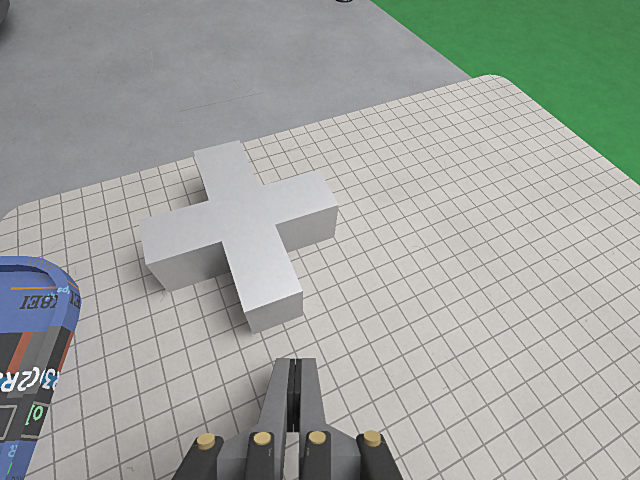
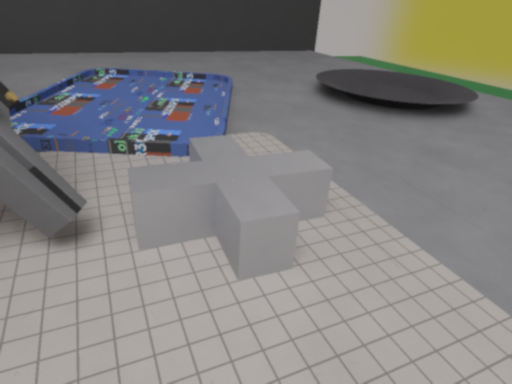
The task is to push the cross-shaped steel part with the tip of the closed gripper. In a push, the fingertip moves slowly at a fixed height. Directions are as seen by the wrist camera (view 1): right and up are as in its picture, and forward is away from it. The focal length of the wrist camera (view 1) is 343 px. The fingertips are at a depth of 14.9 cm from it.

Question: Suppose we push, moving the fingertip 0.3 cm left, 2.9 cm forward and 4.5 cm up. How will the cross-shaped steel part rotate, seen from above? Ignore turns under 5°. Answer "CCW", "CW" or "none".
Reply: CCW
